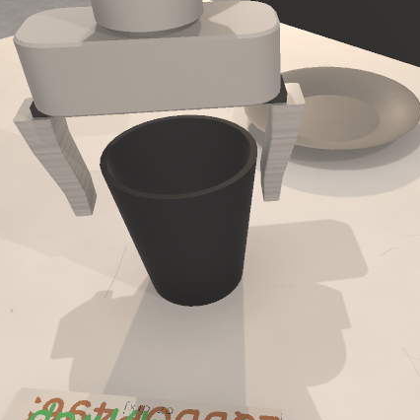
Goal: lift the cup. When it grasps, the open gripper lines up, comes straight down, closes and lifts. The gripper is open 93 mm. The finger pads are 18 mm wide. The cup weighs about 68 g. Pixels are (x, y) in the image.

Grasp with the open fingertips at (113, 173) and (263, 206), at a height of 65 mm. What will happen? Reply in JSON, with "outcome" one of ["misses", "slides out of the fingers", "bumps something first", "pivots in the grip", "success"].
{"outcome": "success"}
